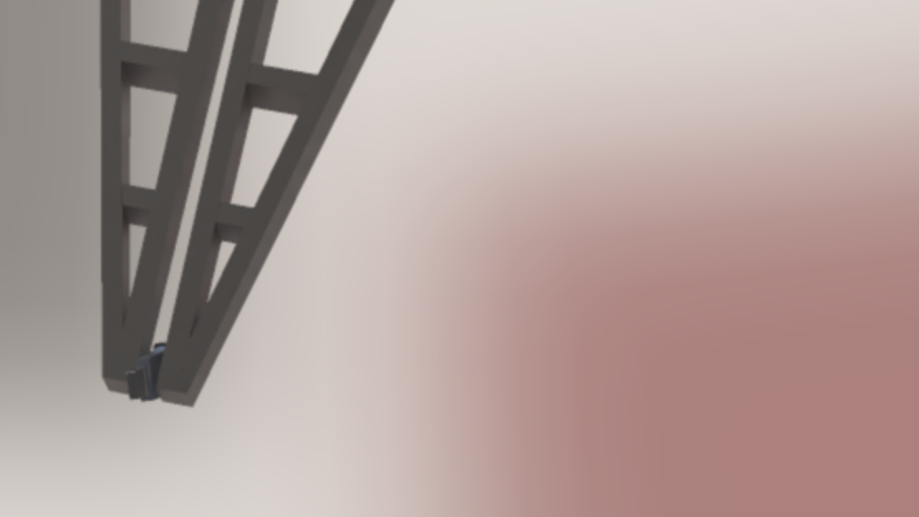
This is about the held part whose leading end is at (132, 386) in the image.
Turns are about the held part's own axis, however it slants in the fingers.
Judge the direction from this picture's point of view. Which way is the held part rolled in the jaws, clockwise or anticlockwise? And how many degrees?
Anticlockwise, 17 deg
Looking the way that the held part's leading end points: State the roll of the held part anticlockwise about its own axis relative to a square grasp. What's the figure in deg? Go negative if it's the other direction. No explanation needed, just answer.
-17
